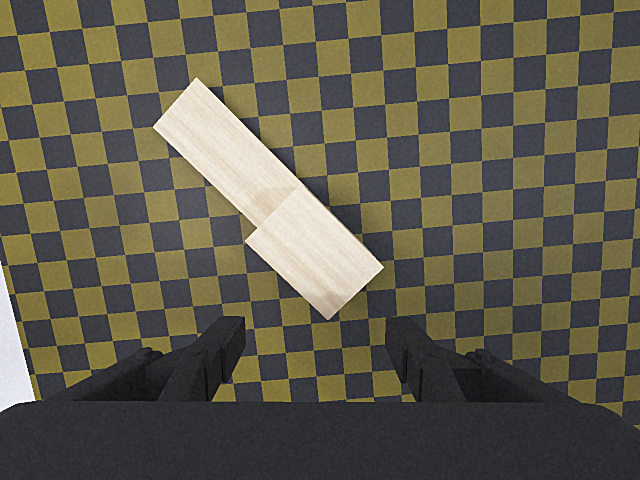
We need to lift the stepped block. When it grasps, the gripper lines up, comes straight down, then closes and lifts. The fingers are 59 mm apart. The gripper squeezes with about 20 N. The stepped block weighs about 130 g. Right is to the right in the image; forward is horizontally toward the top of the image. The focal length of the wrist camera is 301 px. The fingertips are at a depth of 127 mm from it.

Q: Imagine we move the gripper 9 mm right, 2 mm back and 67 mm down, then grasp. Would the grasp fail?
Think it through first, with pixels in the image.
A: Open fingertips: (285, 287) and (377, 287)
Their height above the table: 28 mm
Way in: clear.
The fingers overlap it by 31 mm from their tips.
They meet a corner or a slope.
That's too steep for friction to hold.
Answer: Yes

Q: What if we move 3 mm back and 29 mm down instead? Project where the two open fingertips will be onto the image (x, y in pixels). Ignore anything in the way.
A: (259, 312) and (372, 312)

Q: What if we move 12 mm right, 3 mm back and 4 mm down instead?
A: (275, 331) and (409, 332)

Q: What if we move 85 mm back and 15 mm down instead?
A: (258, 474) and (373, 474)
